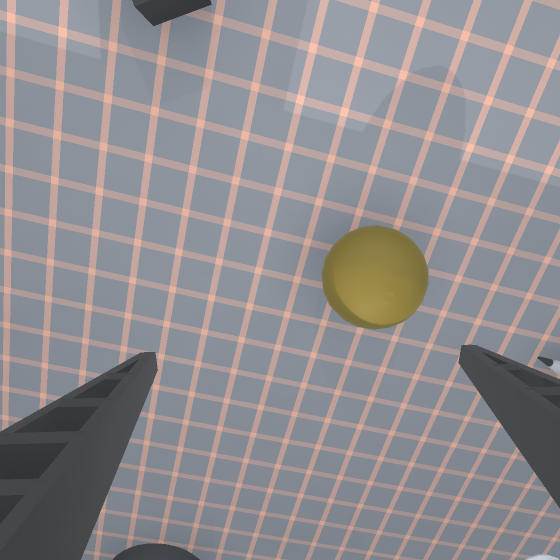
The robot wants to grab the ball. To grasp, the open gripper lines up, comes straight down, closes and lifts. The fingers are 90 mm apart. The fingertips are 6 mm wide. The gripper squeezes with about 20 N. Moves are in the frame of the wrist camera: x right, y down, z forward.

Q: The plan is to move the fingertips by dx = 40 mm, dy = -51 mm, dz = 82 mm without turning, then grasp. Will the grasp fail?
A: Yes.

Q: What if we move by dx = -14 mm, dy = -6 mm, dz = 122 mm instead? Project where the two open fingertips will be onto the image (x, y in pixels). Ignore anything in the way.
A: (198, 308) and (343, 305)

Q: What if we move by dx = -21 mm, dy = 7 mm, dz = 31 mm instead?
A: (129, 362) and (366, 356)

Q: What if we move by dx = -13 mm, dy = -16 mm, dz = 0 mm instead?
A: (111, 305) and (415, 299)

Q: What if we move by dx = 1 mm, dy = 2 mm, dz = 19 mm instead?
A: (178, 354) and (436, 348)

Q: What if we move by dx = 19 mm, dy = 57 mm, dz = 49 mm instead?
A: (238, 471) and (449, 465)

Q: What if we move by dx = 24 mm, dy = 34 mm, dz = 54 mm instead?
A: (252, 411) and (455, 406)

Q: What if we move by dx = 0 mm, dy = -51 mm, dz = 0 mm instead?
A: (156, 188) and (459, 183)

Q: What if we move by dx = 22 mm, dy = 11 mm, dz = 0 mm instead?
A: (232, 398) and (534, 391)
